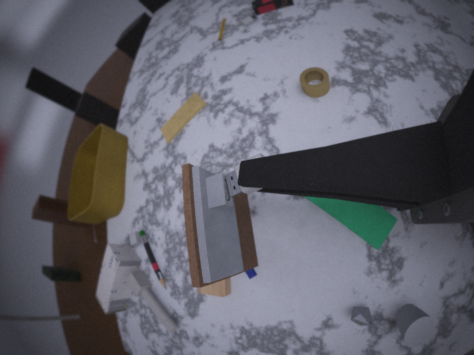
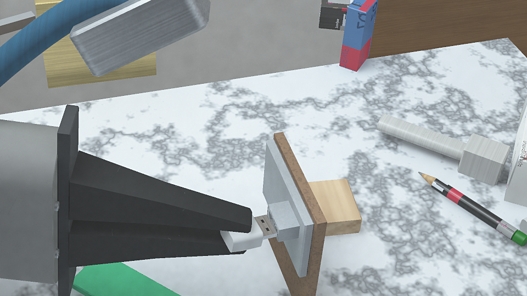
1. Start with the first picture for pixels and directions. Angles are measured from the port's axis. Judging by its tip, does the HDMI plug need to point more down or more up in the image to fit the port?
up
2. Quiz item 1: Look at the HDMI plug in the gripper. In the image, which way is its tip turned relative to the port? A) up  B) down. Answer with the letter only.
B
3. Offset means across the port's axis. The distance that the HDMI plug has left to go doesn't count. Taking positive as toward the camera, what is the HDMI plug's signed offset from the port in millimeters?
-1 mm
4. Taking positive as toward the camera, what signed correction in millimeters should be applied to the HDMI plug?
+1 mm
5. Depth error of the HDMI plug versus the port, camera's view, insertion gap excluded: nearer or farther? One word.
farther
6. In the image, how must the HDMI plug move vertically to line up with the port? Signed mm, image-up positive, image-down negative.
-1 mm
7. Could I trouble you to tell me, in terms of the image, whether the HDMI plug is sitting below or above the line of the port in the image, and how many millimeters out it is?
Above, 1 mm
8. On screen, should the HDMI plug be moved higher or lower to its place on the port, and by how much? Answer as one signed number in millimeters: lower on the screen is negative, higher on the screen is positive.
-1 mm
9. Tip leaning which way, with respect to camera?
Away from the camera.
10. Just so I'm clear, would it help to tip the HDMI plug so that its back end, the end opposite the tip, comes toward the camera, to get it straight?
No
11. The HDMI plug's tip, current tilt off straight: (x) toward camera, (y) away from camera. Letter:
y
